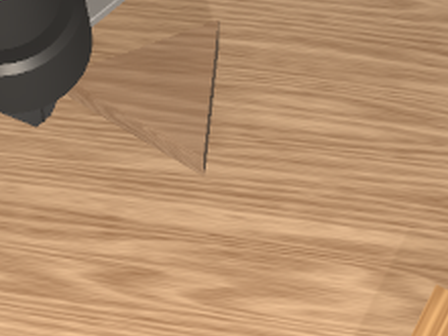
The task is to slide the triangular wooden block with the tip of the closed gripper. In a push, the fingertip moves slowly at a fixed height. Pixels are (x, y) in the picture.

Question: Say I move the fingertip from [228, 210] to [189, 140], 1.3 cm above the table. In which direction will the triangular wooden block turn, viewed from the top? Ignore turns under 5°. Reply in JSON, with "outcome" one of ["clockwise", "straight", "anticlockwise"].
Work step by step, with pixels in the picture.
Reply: In the picture, it goes mostly up.
The center of mass is at [162, 94].
The push's line passes through the center of mass.
Pushing up, through the center of mass, slides it with almost no turn.
Answer: {"outcome": "straight"}
